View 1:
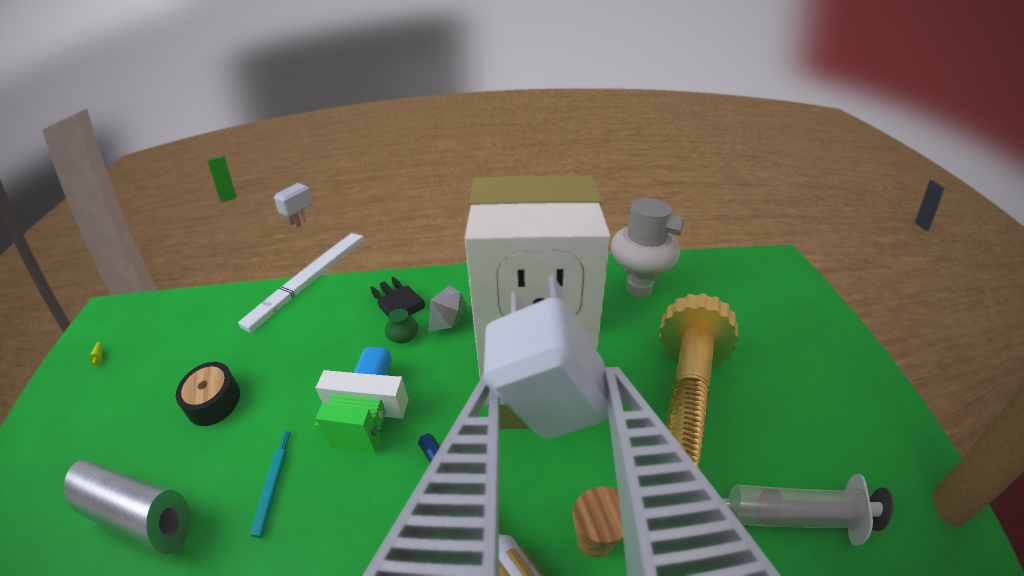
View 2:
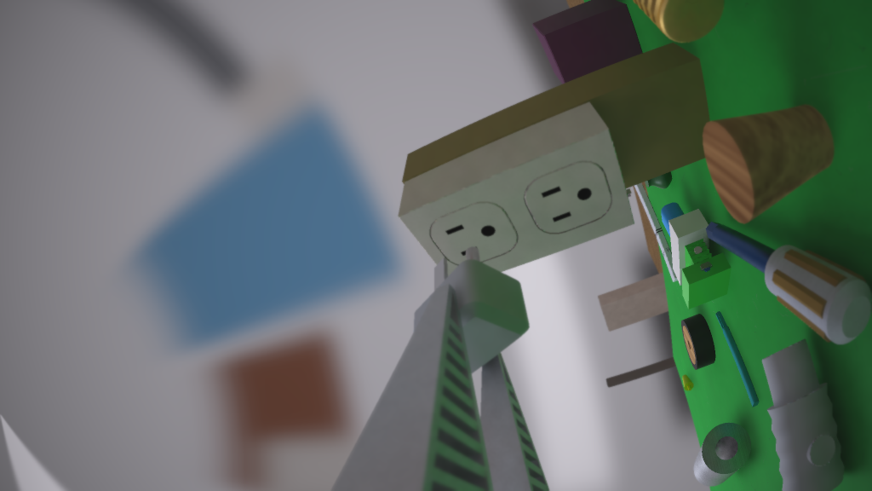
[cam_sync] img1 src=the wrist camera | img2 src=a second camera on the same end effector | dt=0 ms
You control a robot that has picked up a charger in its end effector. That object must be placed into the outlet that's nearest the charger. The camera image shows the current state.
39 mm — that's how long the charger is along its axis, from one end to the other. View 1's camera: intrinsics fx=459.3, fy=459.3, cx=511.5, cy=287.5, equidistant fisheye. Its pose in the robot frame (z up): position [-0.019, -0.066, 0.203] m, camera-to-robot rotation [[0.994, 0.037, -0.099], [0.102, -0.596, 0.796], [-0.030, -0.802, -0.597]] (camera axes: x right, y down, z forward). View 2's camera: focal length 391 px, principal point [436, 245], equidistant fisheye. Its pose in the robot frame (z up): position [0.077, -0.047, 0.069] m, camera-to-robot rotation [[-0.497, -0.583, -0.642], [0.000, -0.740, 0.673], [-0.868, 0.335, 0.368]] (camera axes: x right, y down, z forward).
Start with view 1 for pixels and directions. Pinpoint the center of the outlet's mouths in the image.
[540, 290]

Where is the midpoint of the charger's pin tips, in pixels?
[544, 301]

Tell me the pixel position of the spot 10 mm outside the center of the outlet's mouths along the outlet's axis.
[541, 309]

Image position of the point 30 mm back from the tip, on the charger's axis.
[550, 377]

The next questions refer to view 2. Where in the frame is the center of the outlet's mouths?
[474, 236]

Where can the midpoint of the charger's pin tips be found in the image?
[462, 261]

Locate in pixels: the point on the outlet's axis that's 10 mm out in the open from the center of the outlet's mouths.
[475, 254]

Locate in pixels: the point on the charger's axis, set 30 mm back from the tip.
[468, 326]

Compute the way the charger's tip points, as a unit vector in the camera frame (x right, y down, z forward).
[-0.01, -0.65, 0.76]

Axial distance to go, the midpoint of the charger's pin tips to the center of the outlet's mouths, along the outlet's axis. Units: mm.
11.7 mm

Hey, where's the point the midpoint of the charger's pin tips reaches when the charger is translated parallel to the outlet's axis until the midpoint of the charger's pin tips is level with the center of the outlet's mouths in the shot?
[462, 239]

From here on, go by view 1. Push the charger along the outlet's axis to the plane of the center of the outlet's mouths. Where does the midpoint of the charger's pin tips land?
[542, 278]

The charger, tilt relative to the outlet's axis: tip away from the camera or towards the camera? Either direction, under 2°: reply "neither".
Towards

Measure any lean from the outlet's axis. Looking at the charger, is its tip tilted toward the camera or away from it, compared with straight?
toward

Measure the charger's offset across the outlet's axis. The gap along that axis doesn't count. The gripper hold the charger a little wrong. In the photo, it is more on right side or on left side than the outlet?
Right side

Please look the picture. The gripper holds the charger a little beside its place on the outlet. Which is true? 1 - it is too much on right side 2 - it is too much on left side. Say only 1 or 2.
1

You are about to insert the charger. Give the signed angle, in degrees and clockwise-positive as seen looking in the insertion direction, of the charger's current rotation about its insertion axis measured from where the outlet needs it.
-28°

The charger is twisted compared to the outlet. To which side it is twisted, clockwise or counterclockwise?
Counterclockwise

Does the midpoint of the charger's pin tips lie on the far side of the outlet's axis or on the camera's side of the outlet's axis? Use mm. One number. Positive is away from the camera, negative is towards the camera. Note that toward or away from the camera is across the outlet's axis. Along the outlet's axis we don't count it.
-4.7

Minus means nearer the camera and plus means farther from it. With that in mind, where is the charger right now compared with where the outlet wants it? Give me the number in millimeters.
-4.7 mm
